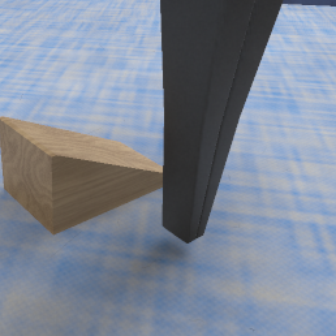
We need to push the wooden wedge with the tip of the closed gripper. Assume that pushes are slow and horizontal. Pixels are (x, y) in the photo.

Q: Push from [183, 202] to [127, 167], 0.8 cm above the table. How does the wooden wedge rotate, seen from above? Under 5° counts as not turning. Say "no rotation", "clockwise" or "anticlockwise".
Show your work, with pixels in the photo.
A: In the photo, it goes mostly left.
The center of mass is at [74, 168]. Projected to the push's height, it's at [74, 175].
The push's line passes above the center of mass.
Pushing left, above the center of mass, turns it counterclockwise.
Answer: anticlockwise
